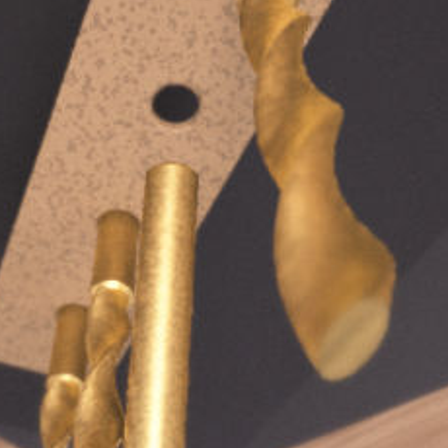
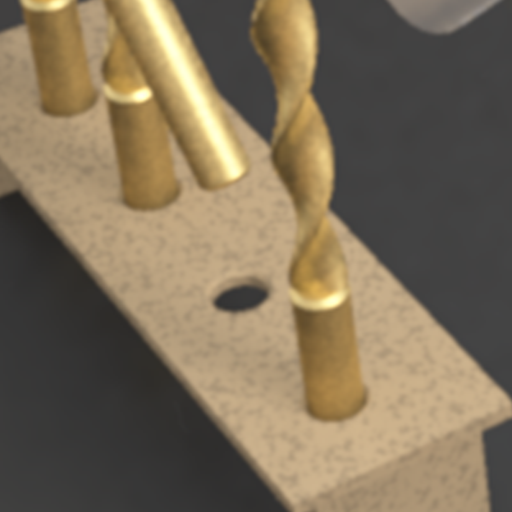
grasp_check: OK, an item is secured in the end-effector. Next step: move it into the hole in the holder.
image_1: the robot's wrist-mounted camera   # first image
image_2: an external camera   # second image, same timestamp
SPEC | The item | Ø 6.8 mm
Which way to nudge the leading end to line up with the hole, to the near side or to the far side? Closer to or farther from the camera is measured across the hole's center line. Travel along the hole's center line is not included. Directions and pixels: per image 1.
Far side

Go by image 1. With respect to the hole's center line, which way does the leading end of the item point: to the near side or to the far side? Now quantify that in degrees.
Near side, 28 degrees

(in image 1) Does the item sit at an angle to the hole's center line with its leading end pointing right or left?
Right

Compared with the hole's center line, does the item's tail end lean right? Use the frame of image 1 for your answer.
No

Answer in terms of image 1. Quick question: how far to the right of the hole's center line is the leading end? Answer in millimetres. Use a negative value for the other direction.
0

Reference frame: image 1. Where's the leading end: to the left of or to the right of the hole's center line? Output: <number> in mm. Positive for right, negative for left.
0
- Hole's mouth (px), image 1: (175, 108)
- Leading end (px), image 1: (172, 172)
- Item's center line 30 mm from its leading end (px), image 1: (156, 409)
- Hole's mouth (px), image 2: (239, 291)
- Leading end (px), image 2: (227, 180)
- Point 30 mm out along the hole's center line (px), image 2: (207, 92)
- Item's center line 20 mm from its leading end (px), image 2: (152, 30)
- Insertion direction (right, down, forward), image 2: [0.01, 0.80, 0.60]
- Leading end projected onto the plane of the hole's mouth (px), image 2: (245, 291)
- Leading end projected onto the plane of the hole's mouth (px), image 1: (173, 104)
